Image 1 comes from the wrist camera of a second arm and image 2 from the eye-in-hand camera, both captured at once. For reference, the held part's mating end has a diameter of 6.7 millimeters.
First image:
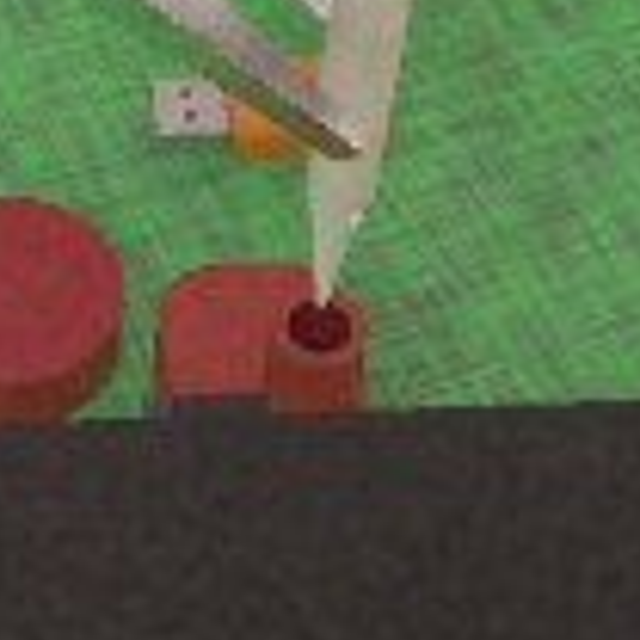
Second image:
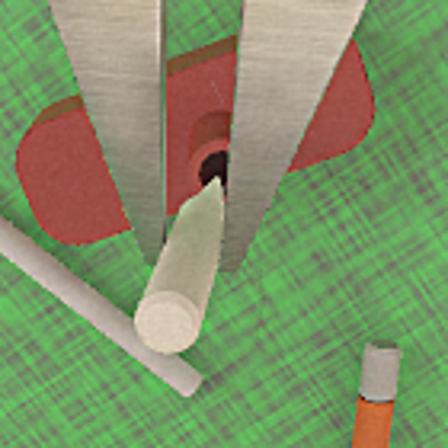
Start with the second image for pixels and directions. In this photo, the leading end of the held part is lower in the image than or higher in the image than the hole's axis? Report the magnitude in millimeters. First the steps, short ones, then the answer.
Tip at (217, 181), hole at (221, 173)
Gap along the axis ≈ 6.8 mm
Pushed straight in, it lands at (216, 172)
Its miss has a component of 1.6 px toward the top of the picture
Scale that way ≈ 5.33 px/mm
Offset = 1.6 / 5.33 = 0.3 mm
Final answer: 0.3 mm higher
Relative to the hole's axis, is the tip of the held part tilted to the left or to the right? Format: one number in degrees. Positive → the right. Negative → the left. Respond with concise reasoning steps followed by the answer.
Tip at (217, 181)
50 mm back along its center line: (187, 265)
If it were straight, that would be at (221, 268)
The difference has a component of 34.5 px to the left
At about 7.11 px/mm, that's 34.5 / 7.11 = 4.9 mm
Its tail end leans asin(4.9 / 50) = 6° that way, so its tip points to the right
Final answer: 6
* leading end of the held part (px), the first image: (321, 300)
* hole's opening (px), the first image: (319, 326)
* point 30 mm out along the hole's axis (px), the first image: (345, 180)
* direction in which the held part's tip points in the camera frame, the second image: [0.13, -0.37, 0.92]
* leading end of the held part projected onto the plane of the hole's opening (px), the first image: (315, 331)
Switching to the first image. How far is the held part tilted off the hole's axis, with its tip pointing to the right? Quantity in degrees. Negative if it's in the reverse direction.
0
